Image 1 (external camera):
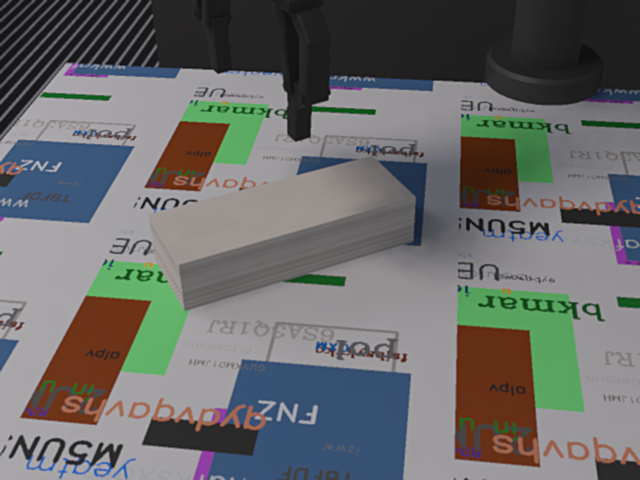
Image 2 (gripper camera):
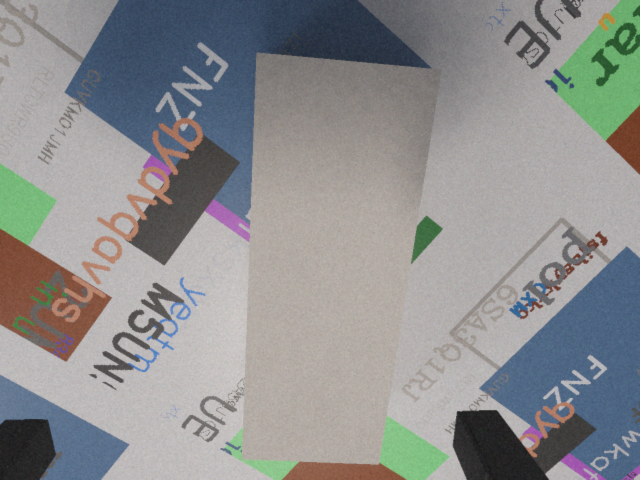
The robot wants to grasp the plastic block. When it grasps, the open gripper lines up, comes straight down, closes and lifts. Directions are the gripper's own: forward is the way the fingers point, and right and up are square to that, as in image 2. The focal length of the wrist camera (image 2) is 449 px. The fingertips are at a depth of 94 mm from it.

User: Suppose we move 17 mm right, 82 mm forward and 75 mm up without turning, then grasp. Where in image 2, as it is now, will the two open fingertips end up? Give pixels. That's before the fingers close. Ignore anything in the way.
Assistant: [195, 67] and [449, 69]

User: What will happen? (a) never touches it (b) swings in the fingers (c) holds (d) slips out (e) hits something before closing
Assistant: c
